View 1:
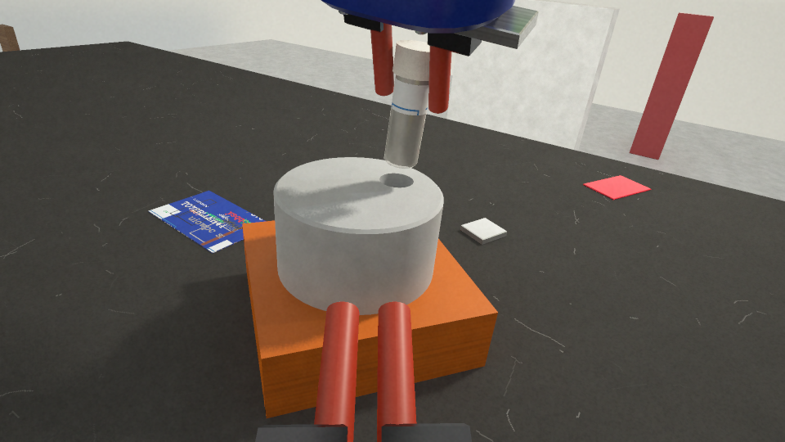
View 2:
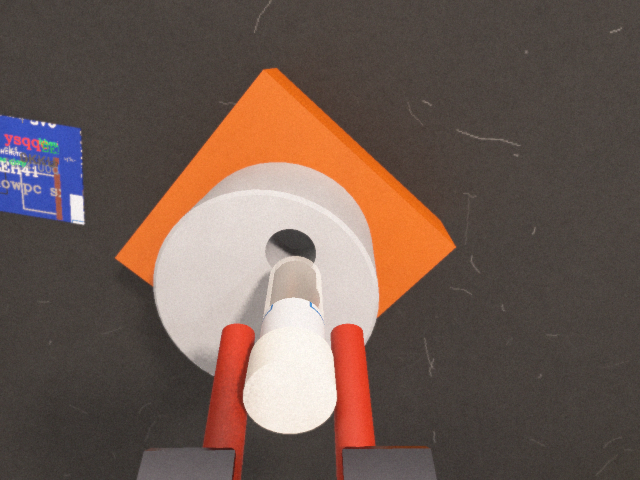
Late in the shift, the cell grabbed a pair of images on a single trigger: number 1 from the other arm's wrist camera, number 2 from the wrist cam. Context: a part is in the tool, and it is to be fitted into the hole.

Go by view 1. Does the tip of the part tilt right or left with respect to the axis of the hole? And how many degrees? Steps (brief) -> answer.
Tip at (400, 161)
50 mm back along its center line: (416, 64)
If it were straight, that would be at (409, 61)
The difference has a component of 6.8 px right
At about 2.15 px/mm, that's 6.8 / 2.15 = 3.2 mm
Its rear end leans asin(3.2 / 50) = 4° that way, so its tip points left
So: Left, 4°
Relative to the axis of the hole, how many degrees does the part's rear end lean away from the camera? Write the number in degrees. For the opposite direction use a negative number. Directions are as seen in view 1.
-3
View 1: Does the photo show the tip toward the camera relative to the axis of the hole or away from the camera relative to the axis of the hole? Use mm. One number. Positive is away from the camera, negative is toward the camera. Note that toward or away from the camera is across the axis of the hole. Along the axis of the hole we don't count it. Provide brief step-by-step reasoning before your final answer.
View 1: tip at (400, 161), hole at (396, 180)
View 2: tip at (295, 278), hole at (290, 252)
Let g be the gap along the axis, d the offset away from view 1's camera, and s the offset to the right in view 1
s ≈ 1.1 mm
In view 1 it looks 9.8 mm out along the axis: 0.91 g + 0.41 d = 9.8
In view 2 it looks 7.8 mm out along the axis: 0.41 g - 0.68 d - 0.61 s = 7.8
Solving: g = 12.9 mm, d = -4.7 mm
So: -4.7
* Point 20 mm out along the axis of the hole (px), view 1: (399, 145)
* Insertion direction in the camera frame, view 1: [-0.08, 0.87, 0.49]
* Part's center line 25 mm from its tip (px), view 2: (293, 317)
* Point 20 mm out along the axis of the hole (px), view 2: (283, 277)
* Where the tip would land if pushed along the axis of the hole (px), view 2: (299, 262)
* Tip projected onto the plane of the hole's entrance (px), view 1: (398, 184)
